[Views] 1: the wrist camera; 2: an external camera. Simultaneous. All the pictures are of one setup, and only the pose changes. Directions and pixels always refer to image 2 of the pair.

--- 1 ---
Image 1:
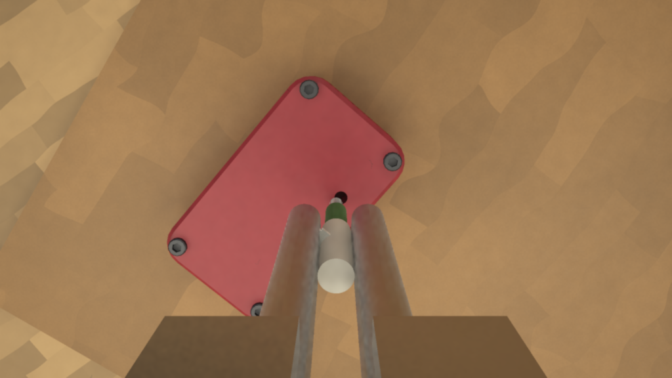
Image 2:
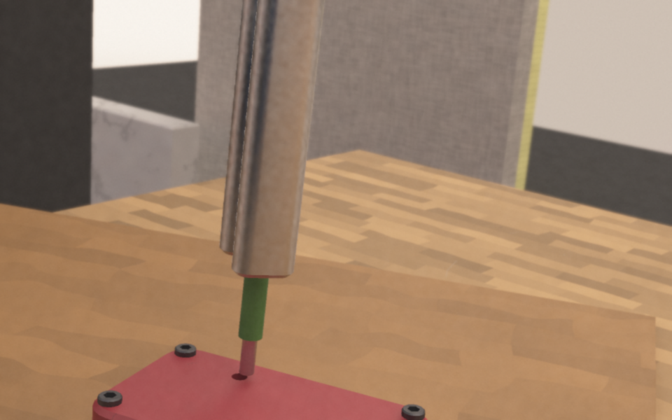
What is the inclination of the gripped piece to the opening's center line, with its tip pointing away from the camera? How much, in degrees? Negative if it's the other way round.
-1
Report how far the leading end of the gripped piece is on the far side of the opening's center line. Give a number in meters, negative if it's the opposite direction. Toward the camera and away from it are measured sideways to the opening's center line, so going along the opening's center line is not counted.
-0.001
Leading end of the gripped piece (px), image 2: (246, 372)
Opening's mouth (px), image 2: (239, 376)
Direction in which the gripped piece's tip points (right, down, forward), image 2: [-0.12, 0.96, 0.26]

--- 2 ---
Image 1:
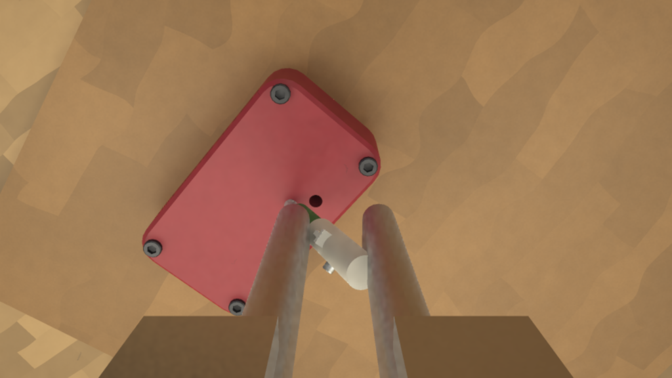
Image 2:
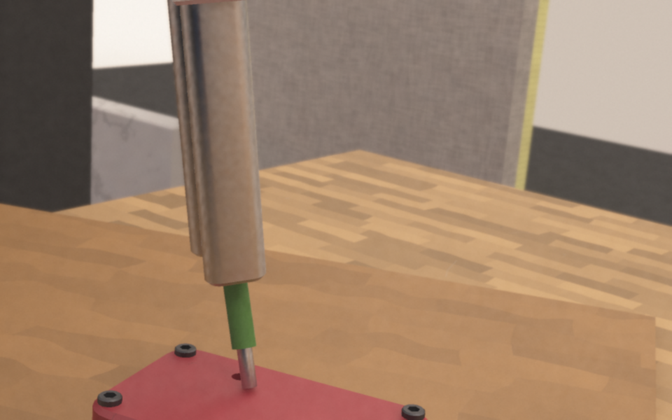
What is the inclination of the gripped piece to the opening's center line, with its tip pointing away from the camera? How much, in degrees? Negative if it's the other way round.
-18
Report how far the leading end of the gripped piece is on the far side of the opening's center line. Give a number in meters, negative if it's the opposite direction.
-0.008
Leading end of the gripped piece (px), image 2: (249, 387)
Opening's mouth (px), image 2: (239, 376)
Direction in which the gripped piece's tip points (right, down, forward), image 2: [0.14, 0.99, -0.03]

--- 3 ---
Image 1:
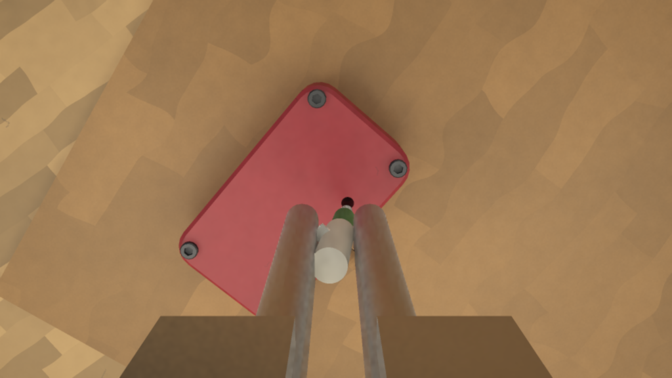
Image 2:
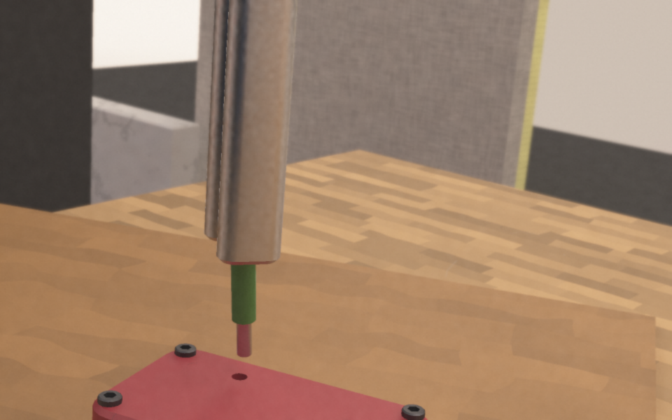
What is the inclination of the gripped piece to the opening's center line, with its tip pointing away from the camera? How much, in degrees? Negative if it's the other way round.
6
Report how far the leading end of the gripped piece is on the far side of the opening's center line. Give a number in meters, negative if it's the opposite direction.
0.000
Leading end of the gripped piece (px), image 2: (244, 353)
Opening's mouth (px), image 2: (239, 376)
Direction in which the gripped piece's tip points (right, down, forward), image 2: [-0.02, 0.93, 0.37]

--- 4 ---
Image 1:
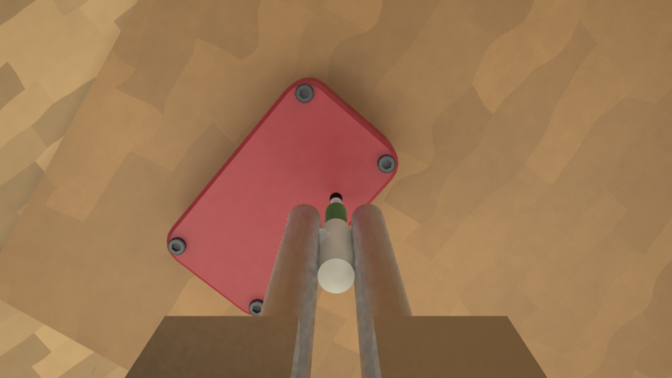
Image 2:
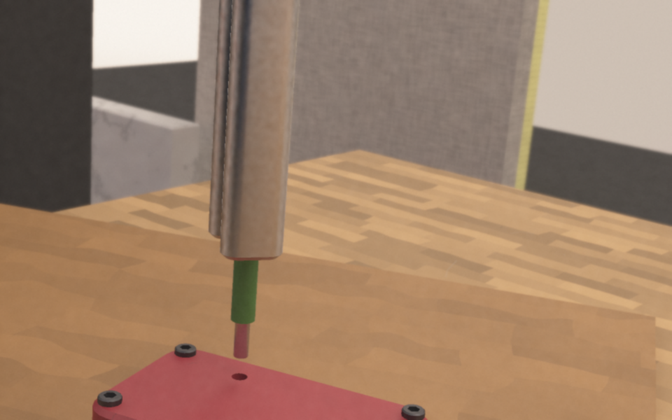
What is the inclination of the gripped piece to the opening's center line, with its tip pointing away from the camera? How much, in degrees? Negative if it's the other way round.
0
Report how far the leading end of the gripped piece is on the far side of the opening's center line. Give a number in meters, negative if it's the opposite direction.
0.000
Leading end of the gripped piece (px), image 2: (240, 355)
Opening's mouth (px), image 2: (239, 376)
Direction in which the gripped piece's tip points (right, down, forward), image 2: [-0.08, 0.96, 0.27]

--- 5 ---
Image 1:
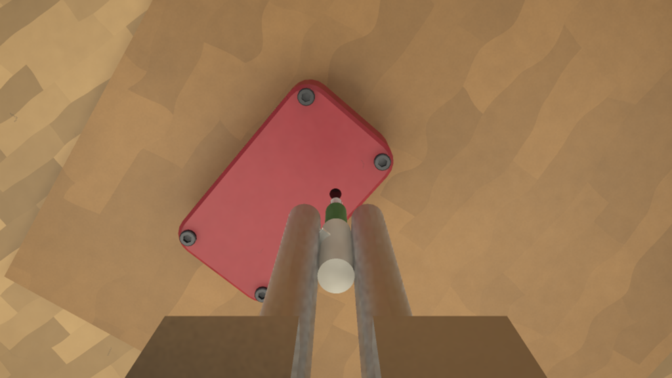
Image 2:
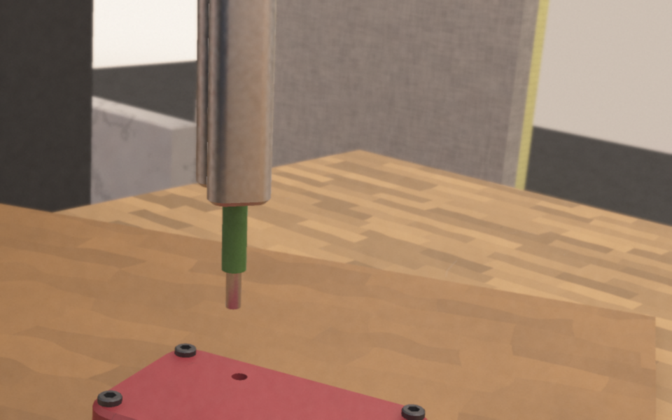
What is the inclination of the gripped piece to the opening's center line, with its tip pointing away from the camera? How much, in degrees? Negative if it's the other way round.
0
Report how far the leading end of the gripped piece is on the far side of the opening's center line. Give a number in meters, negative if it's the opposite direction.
0.000
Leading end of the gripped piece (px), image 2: (233, 306)
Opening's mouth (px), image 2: (239, 376)
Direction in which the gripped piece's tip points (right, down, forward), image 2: [-0.05, 0.96, 0.28]
